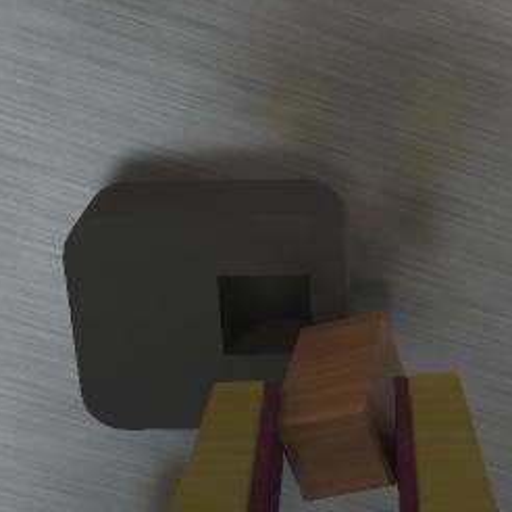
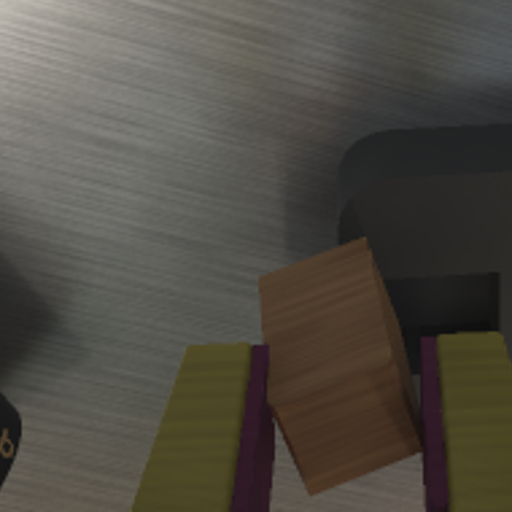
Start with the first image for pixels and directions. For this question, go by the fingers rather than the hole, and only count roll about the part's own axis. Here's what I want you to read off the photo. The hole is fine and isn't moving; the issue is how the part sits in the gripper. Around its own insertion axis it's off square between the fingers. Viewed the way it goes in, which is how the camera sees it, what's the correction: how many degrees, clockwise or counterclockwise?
16 degrees clockwise

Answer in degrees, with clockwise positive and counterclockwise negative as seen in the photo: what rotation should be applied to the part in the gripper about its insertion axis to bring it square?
+16°

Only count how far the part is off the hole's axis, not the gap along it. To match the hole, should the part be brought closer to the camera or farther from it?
Closer

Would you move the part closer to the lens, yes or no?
Yes

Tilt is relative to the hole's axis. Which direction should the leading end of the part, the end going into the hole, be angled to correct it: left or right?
left

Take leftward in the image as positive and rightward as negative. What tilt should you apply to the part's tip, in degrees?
6°

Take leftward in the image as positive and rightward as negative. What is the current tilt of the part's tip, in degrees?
-6°

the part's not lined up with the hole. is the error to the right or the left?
to the right

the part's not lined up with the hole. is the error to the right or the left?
to the right

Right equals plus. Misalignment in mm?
16 mm

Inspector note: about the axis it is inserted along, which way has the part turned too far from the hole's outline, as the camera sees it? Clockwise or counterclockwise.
counterclockwise

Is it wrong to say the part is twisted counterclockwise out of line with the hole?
No

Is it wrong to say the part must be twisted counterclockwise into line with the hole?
Yes
